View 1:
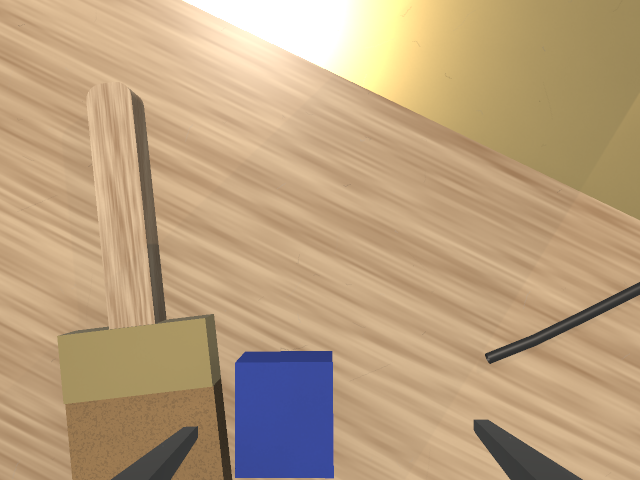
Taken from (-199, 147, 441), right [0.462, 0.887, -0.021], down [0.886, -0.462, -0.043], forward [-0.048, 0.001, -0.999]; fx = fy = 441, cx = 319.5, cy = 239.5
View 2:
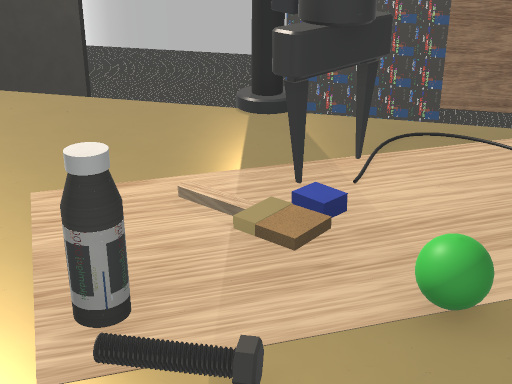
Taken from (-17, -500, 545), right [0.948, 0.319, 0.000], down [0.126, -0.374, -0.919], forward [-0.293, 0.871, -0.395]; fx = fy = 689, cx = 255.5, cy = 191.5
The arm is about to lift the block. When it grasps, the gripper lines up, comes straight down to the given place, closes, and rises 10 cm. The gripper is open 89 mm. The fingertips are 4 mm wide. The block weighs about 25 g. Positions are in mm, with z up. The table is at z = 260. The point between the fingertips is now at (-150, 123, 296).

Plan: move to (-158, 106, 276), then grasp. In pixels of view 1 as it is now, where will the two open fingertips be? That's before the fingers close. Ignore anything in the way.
(164, 410) and (404, 404)

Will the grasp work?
Yes.

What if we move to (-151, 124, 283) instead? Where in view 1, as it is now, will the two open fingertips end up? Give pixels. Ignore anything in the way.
(209, 411) and (461, 404)

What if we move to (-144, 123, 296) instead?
(206, 447) and (482, 441)

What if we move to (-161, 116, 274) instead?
(185, 389) and (422, 383)

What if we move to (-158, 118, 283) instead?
(185, 403) and (436, 397)
